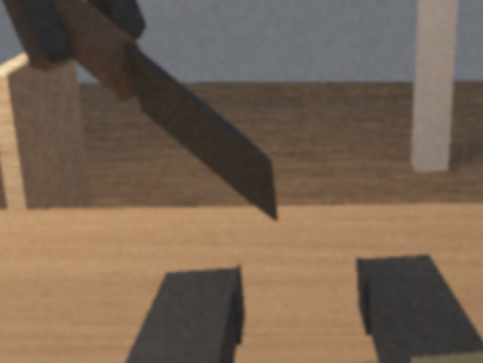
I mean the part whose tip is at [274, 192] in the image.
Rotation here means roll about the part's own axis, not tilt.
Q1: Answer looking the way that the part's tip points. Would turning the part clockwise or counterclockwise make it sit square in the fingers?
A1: Counterclockwise

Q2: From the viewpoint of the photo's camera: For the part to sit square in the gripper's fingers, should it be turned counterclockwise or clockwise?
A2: Clockwise

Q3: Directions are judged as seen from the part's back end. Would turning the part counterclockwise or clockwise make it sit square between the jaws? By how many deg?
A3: Counterclockwise, 13 degrees

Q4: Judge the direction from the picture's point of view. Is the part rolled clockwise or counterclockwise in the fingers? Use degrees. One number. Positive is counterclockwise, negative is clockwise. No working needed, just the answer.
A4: 13
